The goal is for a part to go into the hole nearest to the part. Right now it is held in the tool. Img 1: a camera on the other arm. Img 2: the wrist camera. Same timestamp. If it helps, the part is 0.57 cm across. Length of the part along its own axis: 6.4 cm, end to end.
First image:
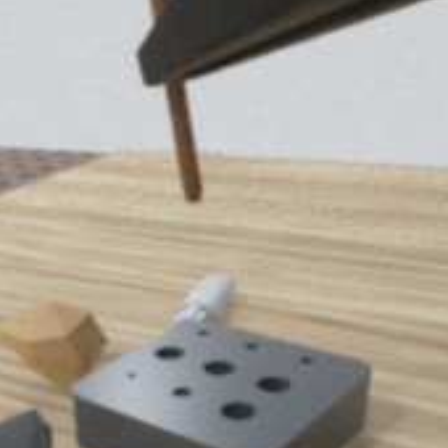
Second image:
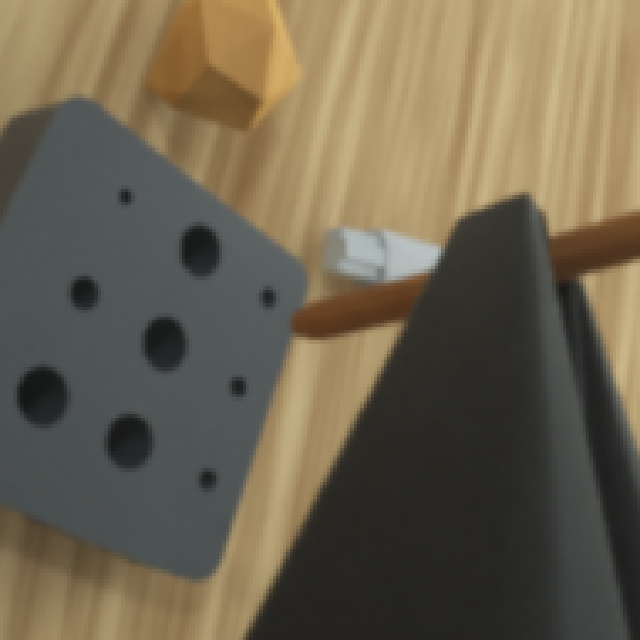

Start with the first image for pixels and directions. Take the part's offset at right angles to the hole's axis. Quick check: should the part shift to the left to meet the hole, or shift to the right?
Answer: It should shift to the left.

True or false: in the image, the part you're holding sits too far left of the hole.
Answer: False

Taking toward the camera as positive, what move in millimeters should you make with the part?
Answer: -6 mm

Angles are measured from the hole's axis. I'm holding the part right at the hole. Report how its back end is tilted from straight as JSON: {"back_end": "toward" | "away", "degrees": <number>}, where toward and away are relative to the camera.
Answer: {"back_end": "away", "degrees": 4}

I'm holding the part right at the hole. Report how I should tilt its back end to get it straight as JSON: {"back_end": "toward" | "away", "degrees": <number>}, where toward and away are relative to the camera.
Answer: {"back_end": "toward", "degrees": 4}

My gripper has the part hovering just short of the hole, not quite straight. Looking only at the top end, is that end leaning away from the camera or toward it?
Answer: Away from the camera.

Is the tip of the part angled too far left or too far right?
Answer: Too far right

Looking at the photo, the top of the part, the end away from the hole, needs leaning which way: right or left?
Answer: right
